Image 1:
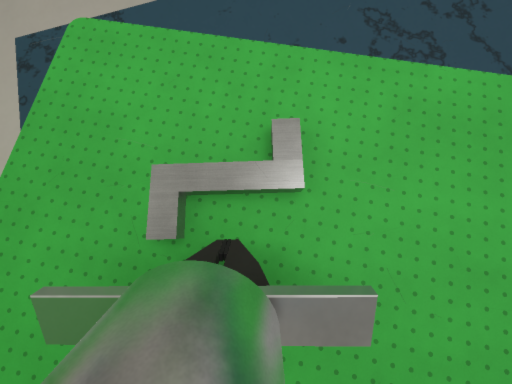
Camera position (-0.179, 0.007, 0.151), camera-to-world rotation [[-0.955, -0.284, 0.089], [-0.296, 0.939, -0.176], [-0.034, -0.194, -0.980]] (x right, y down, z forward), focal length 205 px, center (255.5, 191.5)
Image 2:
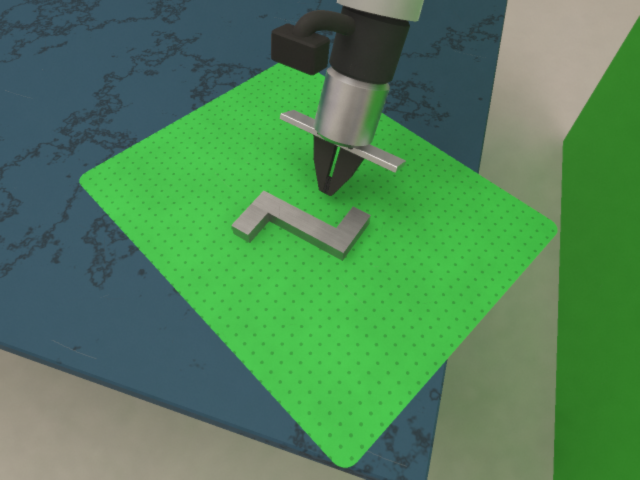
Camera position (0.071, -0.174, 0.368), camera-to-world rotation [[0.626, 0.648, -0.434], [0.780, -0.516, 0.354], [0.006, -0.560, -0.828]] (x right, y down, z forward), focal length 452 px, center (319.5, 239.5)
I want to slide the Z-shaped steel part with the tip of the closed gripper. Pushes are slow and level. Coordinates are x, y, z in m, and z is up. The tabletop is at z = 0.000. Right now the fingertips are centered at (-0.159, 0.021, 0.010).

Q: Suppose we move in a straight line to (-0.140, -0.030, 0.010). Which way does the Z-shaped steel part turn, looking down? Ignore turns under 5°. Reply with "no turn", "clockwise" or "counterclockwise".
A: no turn

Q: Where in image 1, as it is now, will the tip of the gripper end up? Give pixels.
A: (226, 166)

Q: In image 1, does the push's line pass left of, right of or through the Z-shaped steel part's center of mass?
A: Through it

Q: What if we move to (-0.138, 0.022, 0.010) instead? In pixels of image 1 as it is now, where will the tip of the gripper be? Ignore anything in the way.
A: (198, 234)

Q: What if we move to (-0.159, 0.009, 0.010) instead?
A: (233, 226)

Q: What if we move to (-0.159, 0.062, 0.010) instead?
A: (207, 305)

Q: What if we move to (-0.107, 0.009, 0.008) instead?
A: (166, 204)

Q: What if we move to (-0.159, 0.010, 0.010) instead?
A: (233, 226)
